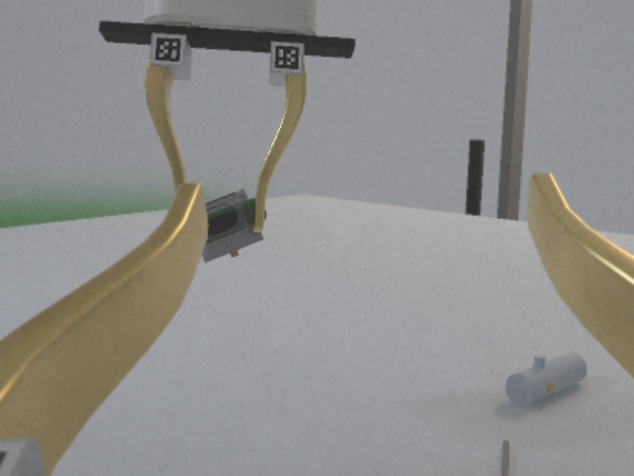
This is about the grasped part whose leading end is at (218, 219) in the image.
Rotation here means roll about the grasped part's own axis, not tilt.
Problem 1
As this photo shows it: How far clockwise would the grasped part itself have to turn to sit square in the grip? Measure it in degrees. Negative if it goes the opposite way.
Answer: 24.1
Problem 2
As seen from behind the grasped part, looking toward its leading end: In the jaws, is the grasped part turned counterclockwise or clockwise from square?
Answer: clockwise
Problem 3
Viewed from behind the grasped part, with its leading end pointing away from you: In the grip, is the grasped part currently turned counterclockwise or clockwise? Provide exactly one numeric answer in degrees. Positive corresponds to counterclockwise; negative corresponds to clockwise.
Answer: -24.1
